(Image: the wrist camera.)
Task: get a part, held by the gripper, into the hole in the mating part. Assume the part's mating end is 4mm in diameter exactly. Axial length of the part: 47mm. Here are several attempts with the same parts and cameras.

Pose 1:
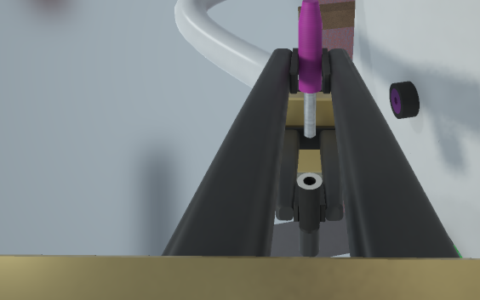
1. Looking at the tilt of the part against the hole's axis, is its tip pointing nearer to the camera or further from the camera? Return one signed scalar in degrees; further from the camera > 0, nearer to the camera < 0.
-1

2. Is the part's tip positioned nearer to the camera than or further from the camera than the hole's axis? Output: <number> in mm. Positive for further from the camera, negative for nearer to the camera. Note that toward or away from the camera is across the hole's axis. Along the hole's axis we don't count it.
4.2

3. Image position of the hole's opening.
[309, 180]

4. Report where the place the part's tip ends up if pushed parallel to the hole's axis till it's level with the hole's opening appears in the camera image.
[309, 173]

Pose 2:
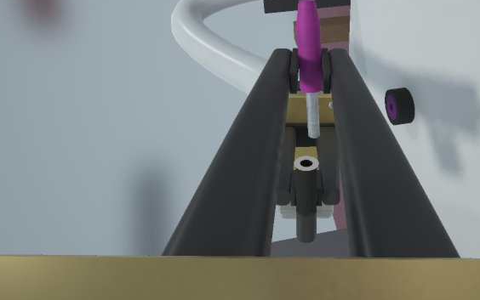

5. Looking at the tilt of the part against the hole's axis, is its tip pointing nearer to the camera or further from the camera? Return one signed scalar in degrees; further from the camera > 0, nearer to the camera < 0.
0

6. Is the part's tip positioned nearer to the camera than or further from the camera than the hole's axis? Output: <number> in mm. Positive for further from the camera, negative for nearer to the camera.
-0.4

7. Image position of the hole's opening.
[306, 163]

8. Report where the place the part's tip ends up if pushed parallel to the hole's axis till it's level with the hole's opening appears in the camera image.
[313, 164]

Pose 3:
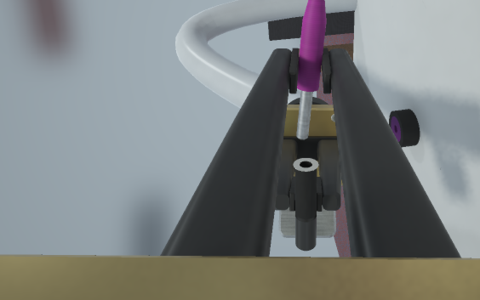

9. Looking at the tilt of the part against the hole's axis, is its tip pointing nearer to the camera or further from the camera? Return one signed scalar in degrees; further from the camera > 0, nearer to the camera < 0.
0

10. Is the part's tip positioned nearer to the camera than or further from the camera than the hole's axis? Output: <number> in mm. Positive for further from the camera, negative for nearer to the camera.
-0.1

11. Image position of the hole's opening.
[305, 164]

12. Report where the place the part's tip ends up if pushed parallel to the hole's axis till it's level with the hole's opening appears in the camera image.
[302, 164]

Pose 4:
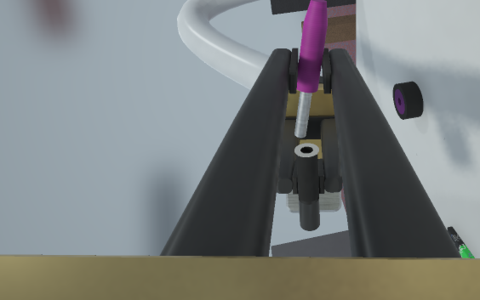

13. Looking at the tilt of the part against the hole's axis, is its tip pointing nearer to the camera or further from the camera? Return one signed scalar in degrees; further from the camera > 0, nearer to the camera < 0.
0

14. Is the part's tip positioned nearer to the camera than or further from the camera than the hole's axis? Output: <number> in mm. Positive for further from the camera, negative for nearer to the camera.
-1.2

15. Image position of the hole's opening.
[306, 150]

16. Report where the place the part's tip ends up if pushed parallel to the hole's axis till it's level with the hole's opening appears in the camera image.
[300, 152]

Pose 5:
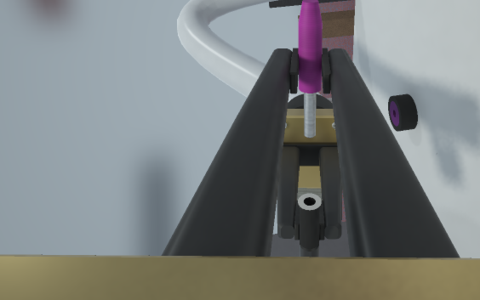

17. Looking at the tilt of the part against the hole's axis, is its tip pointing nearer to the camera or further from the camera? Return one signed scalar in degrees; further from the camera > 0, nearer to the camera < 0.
0

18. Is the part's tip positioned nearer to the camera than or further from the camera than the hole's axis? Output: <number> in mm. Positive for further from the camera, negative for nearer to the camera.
0.0

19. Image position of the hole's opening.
[309, 201]

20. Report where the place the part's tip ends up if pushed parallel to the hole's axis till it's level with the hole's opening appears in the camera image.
[309, 201]
